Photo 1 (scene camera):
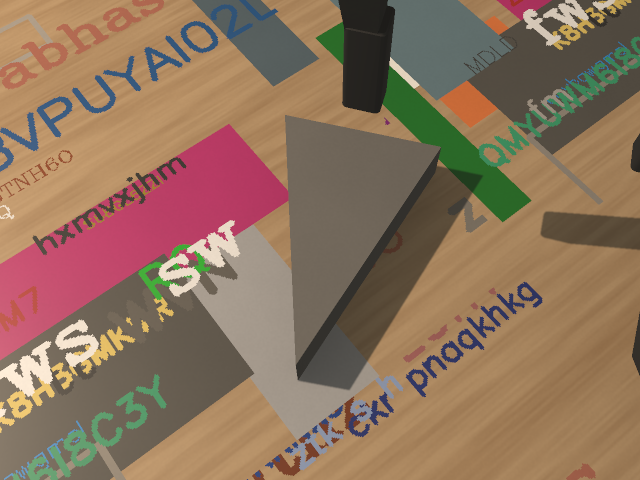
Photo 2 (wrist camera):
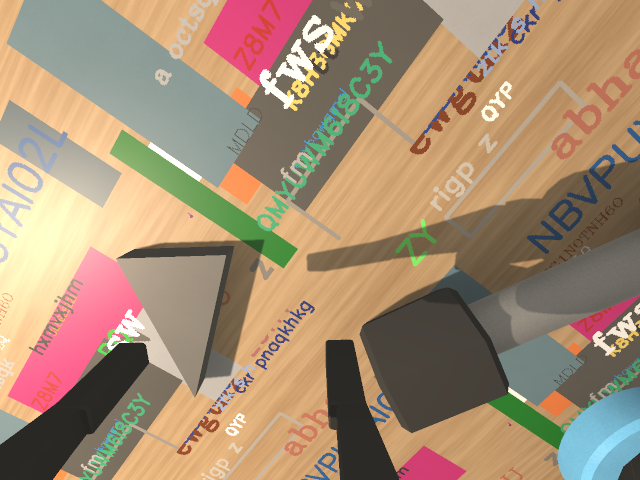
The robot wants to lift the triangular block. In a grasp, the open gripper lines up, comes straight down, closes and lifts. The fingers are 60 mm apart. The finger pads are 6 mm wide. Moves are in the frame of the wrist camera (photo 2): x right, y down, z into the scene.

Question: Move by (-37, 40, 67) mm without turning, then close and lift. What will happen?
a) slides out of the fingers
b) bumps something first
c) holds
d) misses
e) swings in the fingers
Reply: c

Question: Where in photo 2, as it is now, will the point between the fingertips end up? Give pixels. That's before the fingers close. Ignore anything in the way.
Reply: (203, 379)

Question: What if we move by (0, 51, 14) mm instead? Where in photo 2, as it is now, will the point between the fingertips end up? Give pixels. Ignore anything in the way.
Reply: (247, 470)

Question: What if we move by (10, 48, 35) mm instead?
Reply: (279, 428)

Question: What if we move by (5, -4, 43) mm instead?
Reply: (272, 310)

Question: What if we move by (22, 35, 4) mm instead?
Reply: (301, 446)
